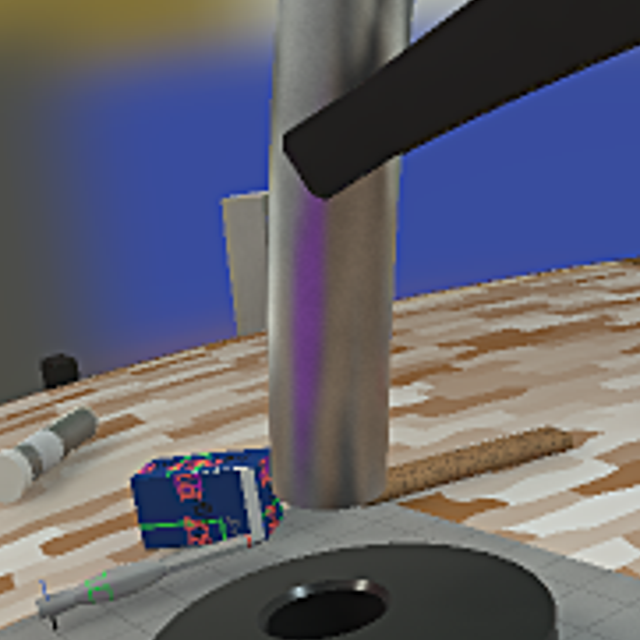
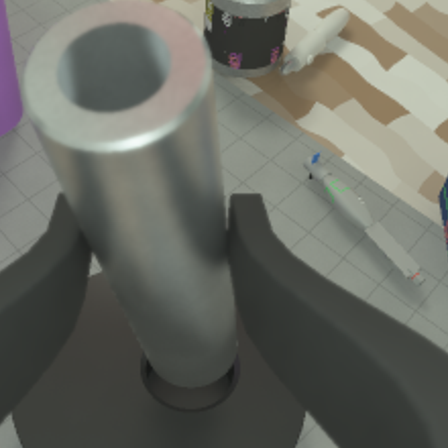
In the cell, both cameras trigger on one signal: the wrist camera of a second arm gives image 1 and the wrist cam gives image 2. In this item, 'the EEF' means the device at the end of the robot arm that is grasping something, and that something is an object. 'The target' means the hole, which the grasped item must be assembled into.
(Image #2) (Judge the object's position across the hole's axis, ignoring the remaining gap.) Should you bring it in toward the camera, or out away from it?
Out away from it
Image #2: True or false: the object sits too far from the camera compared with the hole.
False
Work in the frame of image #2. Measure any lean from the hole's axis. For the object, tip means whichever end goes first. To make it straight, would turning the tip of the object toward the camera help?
Yes
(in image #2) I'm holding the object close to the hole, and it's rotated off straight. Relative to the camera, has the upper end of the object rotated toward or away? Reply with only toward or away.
toward
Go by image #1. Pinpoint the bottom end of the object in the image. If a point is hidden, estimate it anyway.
x=329, y=483
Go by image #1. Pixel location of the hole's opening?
x=324, y=608
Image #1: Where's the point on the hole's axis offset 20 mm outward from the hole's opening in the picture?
x=311, y=533
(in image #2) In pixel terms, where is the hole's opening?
x=190, y=366
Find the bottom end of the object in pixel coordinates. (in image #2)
x=191, y=344
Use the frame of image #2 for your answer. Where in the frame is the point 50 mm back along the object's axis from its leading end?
x=174, y=284
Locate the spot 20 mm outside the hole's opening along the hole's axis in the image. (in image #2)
x=192, y=342
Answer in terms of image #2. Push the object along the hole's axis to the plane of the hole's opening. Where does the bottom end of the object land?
x=188, y=383
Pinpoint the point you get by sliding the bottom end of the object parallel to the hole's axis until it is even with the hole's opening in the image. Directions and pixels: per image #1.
x=348, y=607
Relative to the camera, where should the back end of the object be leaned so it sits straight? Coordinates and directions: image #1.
Away from the camera
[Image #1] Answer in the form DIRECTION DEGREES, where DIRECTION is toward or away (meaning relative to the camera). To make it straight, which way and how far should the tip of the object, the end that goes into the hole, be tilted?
toward 8.6
